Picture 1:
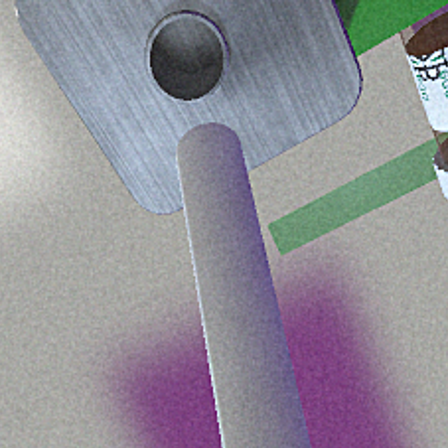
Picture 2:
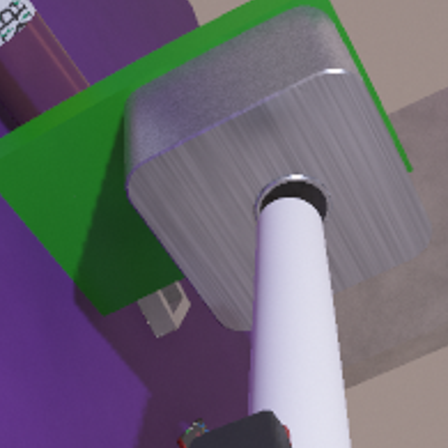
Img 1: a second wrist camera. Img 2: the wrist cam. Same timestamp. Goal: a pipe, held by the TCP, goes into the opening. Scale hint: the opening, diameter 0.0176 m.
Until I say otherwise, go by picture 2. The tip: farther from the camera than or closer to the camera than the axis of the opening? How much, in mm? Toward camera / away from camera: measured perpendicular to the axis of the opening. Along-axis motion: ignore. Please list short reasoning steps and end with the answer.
Picture 2: tip at (289, 228), opening at (293, 210)
Picture 1: tip at (208, 153), opening at (186, 60)
Let g be the gap along the axis, d the offset away from picture 2's camera, and s the offset to the right in picture 2
s ≈ -2.1 mm
In picture 2 it looks 3.9 mm out along the axis: 0.58 g + 0.82 d + 0.01 s = 3.9
In picture 1 it looks 17.1 mm out along the axis: 0.29 g - 0.86 d + 0.42 s = 17.1
Solving: g = 24.6 mm, d = -12.6 mm
Answer: closer, 12.6 mm
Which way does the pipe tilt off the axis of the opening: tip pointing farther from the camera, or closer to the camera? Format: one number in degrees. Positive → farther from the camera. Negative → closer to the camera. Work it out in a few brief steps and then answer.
Tip at (289, 228)
50 mm back along its center line: (294, 328)
If it were straight, that would be at (328, 384)
The difference has a component of 54.8 px closer to the camera
At about 3.94 px/mm, that's 54.8 / 3.94 = 13.9 mm
Its rear end leans asin(13.9 / 50) = 16° that way, so its tip points farther from the camera
Answer: +16
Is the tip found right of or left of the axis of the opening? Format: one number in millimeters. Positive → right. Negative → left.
-2.1
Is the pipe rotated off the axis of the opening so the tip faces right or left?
right
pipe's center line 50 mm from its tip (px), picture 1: (241, 321)
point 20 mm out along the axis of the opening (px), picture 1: (182, 90)
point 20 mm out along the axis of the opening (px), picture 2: (306, 256)
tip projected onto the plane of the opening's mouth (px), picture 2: (274, 171)
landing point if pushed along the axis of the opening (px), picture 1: (210, 112)
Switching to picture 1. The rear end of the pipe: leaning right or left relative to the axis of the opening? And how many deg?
right, 10 deg
